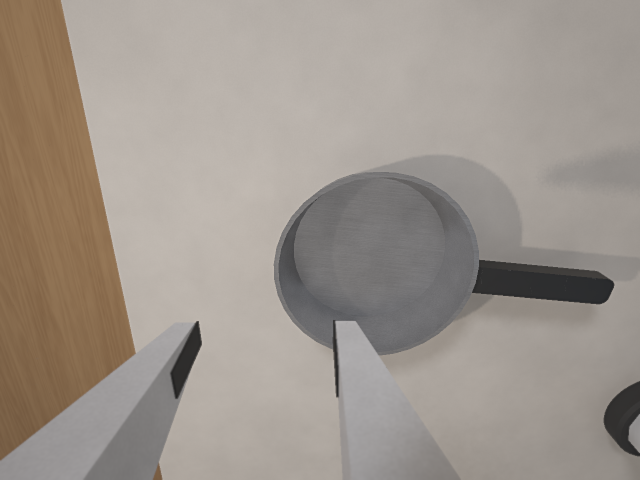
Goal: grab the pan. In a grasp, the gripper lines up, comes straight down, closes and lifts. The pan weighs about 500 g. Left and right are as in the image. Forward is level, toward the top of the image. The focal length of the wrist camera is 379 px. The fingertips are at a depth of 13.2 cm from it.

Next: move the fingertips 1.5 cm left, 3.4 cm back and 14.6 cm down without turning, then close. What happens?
It swings in the fingers, since they grip too far from its center of mass.
